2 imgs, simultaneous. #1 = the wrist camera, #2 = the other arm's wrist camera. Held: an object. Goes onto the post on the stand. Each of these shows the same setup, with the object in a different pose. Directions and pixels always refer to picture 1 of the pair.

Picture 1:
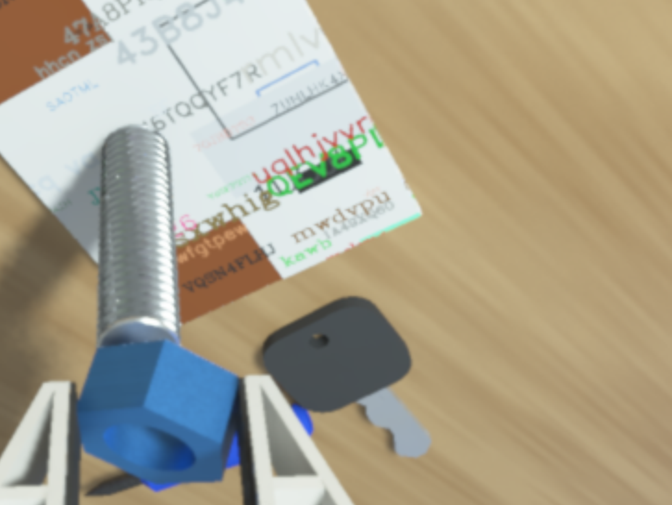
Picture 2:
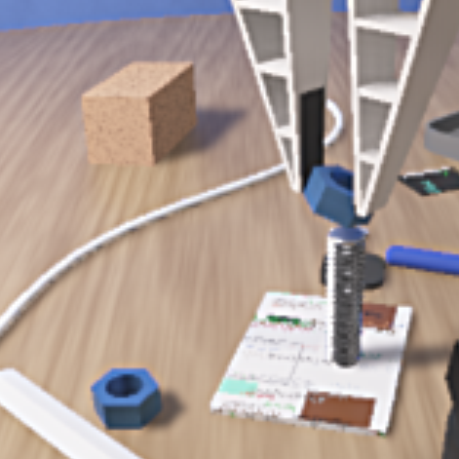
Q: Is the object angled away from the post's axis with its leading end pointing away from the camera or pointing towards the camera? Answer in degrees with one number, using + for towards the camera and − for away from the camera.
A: 14
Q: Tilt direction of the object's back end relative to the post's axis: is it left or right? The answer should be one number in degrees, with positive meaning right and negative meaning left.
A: -17
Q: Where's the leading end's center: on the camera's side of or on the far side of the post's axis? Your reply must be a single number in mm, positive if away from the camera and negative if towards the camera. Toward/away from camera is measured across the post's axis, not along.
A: -0.8

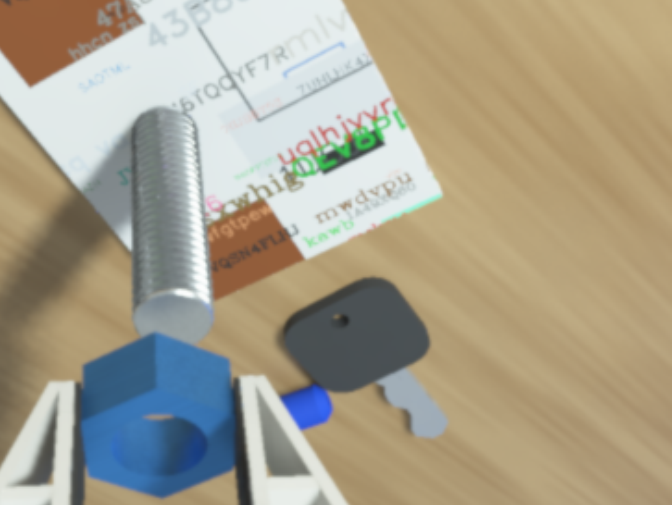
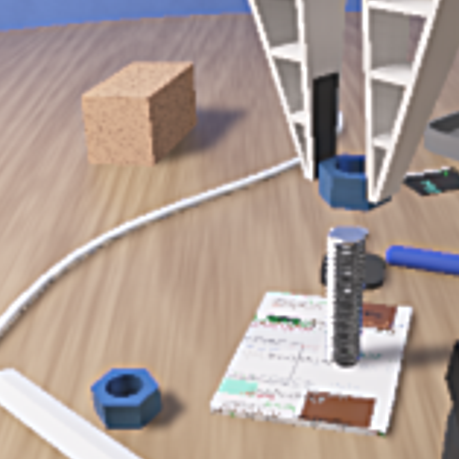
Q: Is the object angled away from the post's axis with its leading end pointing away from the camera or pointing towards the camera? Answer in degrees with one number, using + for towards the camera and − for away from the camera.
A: 0
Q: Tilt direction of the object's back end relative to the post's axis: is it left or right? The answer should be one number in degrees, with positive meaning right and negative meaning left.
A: 0
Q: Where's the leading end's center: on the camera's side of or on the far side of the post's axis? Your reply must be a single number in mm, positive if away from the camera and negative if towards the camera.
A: 0.1

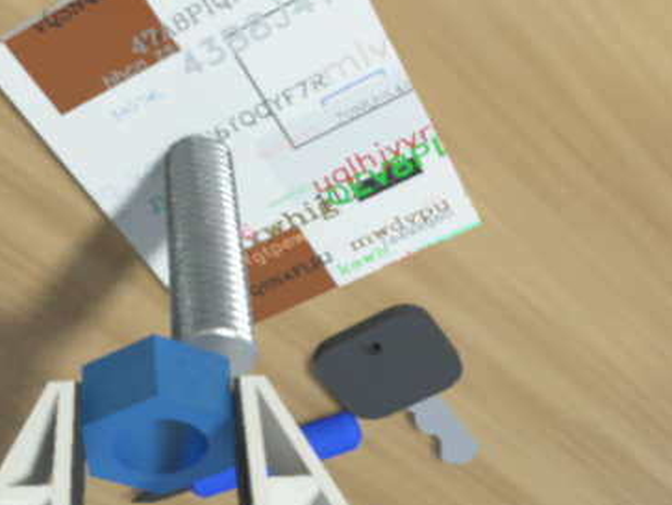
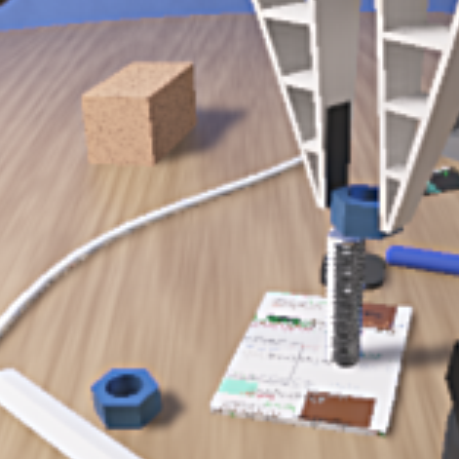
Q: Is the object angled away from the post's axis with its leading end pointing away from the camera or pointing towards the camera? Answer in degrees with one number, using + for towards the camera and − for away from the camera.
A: 5
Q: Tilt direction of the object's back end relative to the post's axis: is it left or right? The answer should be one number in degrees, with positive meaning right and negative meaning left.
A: 1
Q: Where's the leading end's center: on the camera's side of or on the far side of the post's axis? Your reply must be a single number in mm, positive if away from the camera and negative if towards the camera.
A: -1.1

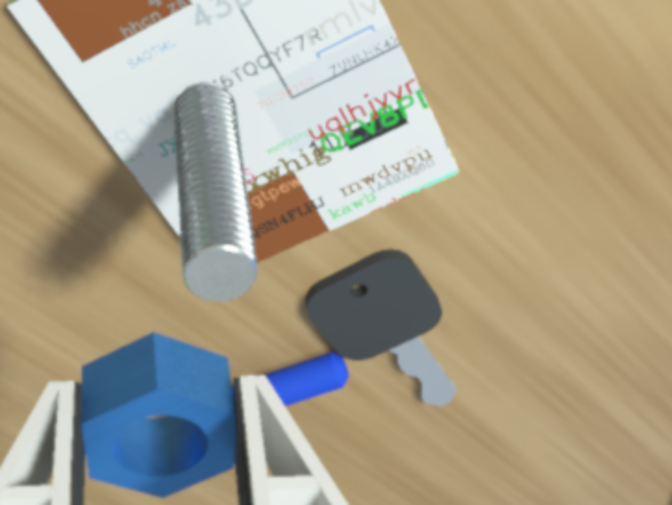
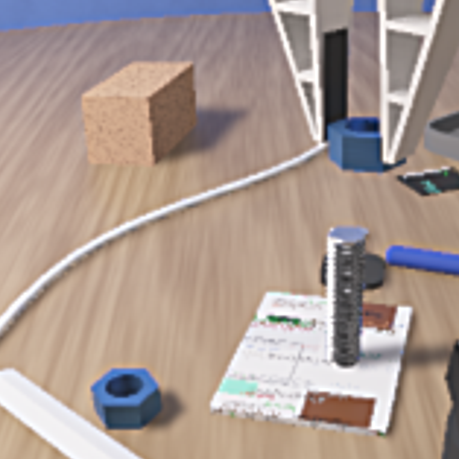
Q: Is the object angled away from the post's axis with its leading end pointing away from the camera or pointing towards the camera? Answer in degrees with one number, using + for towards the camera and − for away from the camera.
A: 1
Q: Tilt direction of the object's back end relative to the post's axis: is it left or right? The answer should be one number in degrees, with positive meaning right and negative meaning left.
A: 2
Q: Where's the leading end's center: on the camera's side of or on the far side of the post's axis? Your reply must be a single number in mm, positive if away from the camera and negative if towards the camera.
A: -5.3

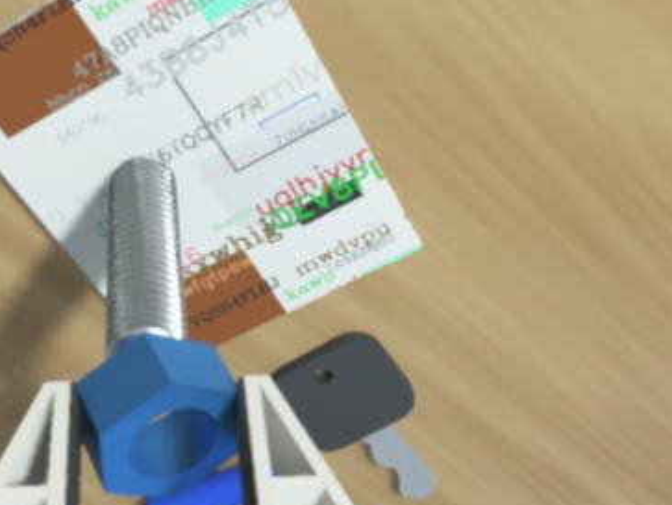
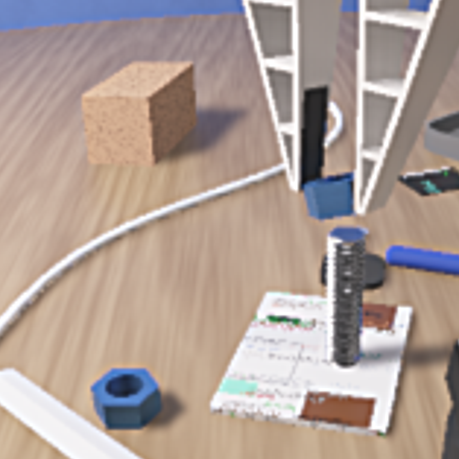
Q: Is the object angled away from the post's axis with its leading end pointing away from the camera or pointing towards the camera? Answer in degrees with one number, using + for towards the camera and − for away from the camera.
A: 2
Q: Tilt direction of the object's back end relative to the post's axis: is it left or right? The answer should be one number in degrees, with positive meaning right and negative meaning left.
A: 19
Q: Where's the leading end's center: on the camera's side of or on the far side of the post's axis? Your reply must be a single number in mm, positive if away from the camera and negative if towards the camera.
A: -1.7

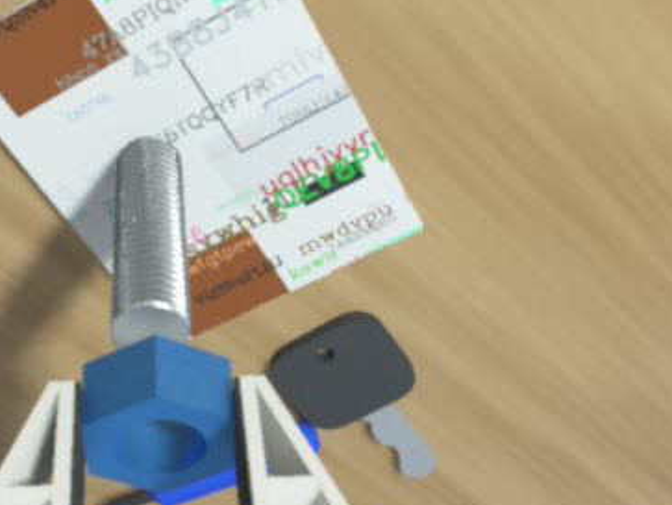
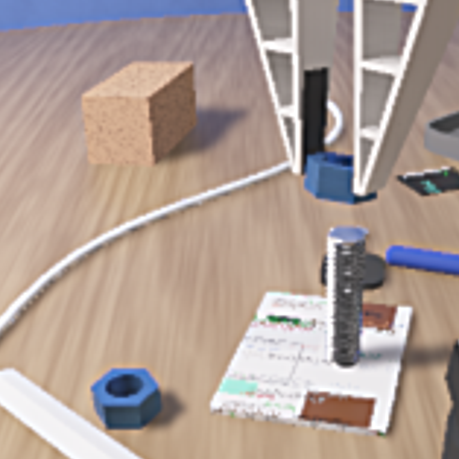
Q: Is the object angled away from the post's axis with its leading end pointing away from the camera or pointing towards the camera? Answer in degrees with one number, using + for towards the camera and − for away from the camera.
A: 10
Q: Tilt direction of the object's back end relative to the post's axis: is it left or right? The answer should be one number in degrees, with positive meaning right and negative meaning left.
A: 0
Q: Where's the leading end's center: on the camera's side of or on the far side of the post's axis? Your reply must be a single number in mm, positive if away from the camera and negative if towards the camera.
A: -2.6
